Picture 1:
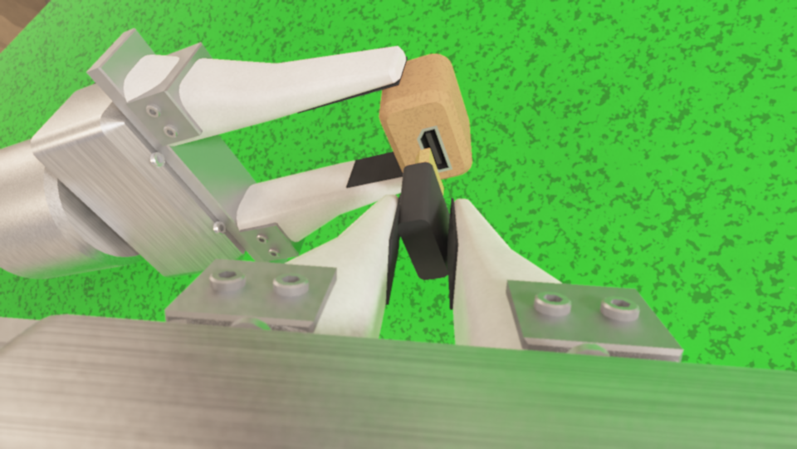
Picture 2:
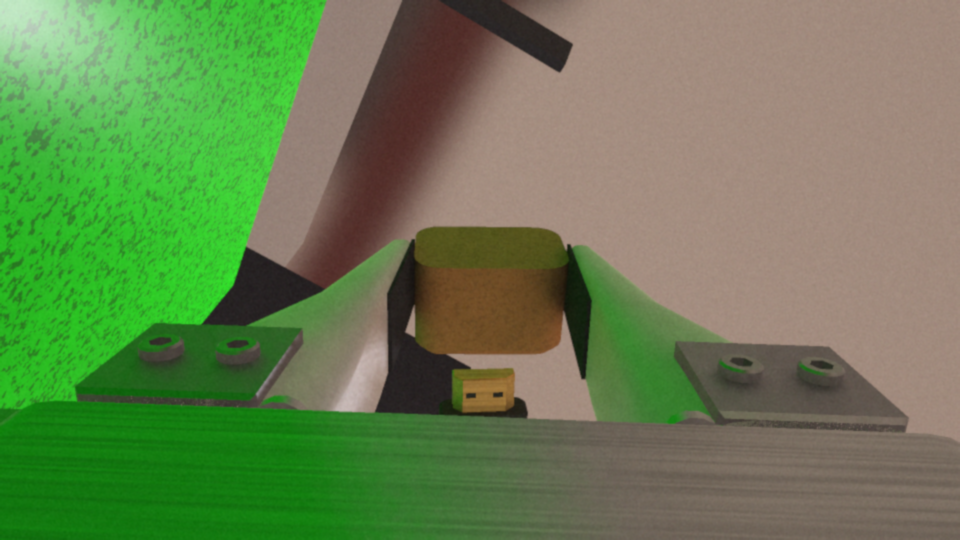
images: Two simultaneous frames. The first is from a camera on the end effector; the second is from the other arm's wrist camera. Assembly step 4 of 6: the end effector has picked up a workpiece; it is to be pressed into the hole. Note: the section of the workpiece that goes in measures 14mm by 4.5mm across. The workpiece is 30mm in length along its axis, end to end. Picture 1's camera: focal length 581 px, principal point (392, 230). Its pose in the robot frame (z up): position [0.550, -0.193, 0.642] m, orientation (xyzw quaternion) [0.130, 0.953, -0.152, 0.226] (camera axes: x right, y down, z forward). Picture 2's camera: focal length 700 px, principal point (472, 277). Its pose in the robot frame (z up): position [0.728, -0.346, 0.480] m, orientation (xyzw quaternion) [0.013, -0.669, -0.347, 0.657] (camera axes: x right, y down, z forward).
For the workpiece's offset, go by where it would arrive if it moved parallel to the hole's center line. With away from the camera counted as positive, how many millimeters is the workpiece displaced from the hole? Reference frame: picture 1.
-2.1 mm
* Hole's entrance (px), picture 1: (433, 150)
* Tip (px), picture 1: (428, 169)
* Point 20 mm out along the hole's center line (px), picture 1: (433, 198)
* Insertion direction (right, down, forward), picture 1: [0.05, -0.72, 0.69]
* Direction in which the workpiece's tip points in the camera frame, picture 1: [0.09, -0.71, 0.70]
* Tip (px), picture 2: (483, 373)
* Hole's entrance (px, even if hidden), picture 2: (474, 330)
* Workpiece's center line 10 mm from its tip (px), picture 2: (483, 410)
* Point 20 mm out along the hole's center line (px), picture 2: (471, 404)
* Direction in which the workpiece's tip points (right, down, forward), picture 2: [0.01, -0.91, -0.42]
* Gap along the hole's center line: 0.0109 m
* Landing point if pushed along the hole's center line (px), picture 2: (485, 332)
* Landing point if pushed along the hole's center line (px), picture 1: (429, 144)
